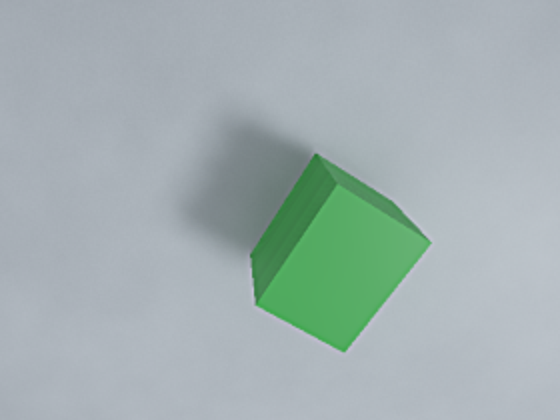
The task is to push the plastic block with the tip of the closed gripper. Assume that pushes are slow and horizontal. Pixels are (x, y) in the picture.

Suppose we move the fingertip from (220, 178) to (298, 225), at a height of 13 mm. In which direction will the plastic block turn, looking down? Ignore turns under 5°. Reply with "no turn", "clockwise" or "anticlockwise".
no turn
